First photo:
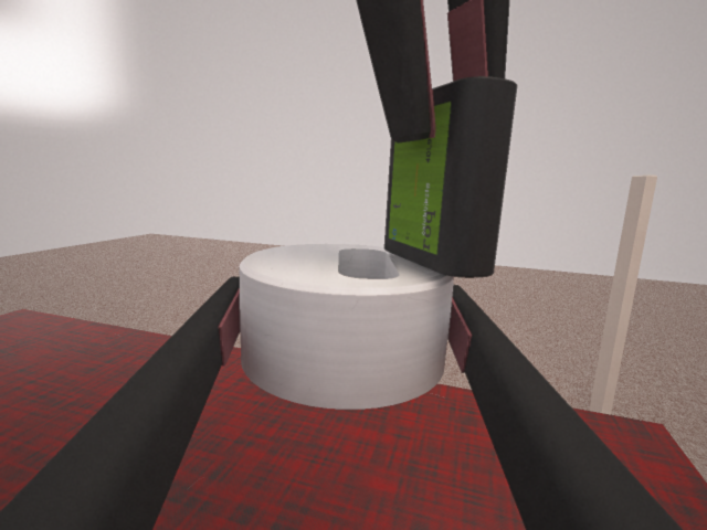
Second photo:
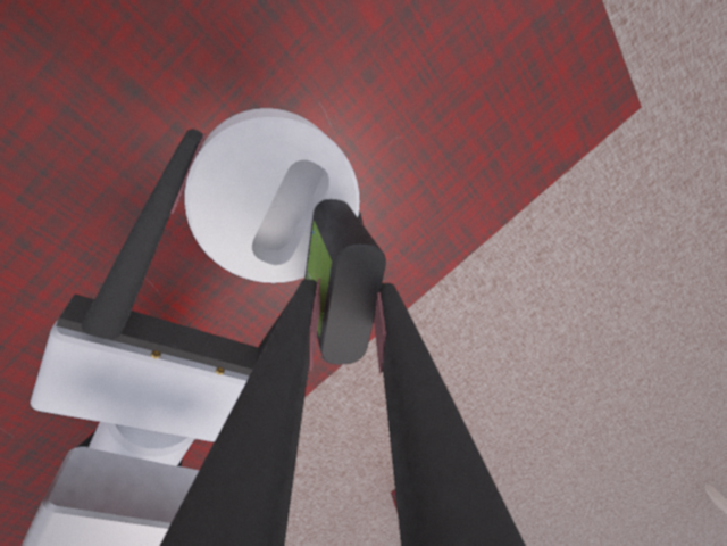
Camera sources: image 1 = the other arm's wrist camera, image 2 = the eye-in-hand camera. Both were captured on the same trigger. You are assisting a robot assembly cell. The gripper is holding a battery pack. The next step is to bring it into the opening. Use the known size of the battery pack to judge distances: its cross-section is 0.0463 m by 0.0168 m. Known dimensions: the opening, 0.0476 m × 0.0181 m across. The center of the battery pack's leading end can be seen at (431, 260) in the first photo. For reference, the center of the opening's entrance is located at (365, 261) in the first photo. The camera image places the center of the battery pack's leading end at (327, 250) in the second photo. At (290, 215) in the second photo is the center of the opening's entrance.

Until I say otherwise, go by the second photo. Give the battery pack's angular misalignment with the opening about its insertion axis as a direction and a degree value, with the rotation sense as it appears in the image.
anticlockwise 20.0 deg
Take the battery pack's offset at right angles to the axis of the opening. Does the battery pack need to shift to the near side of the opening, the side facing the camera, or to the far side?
near
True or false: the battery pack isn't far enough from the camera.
False
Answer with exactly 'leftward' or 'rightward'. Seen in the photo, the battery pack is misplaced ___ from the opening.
rightward
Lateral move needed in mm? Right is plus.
-9 mm
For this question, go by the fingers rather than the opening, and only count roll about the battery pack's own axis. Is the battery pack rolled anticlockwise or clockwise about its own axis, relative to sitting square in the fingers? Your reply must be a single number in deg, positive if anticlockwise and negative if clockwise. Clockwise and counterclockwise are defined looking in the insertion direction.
-6.6
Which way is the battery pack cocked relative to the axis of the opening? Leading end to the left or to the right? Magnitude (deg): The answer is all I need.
0.0°
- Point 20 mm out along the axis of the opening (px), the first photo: (368, 201)
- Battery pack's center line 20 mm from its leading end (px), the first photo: (437, 196)
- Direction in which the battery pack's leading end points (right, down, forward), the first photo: [-0.05, 0.98, 0.21]
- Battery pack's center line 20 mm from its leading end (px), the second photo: (335, 270)
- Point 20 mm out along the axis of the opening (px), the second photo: (295, 232)
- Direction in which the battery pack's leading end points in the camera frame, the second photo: [-0.25, -0.45, 0.86]
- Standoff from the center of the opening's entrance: 3 mm
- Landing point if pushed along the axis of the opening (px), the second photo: (326, 247)
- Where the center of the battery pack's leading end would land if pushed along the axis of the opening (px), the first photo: (431, 268)
